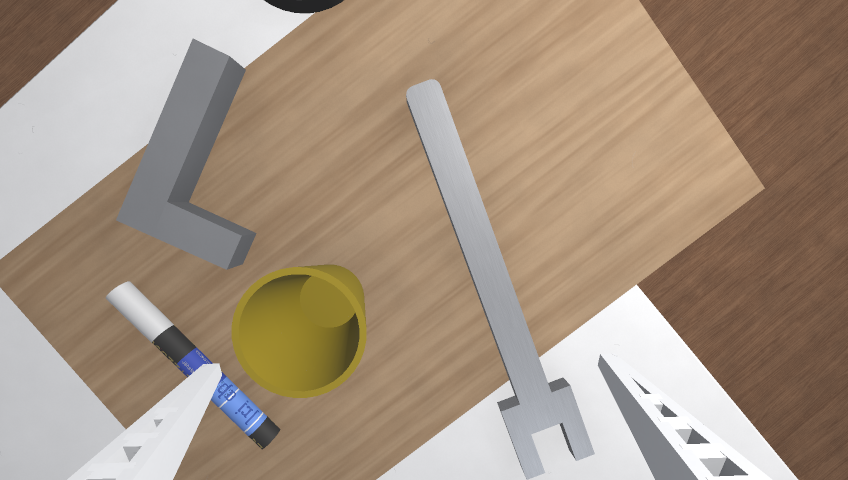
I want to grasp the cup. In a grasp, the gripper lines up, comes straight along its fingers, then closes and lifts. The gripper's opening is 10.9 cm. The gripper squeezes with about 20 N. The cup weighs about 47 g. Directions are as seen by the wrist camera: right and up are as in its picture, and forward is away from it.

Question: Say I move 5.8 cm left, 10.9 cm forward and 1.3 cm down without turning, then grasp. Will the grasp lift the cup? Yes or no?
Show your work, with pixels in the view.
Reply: Open fingertips: [211, 330] and [410, 325]
Their height above the table: 5.4 cm
Way in: clear.
The fingers overlap it by 2.7 cm from their tips.
Width at the pads: 6.2 cm
Once gripped, the pads press on it about 5° from head-on.
Weight: about 47 g
Center of mass: [318, 312]
The pads can hold that.
Answer: Yes

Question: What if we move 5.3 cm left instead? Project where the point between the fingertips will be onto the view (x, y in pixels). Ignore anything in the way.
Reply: [229, 364]

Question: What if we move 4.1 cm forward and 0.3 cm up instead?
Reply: [415, 325]

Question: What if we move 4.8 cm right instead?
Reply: [578, 364]
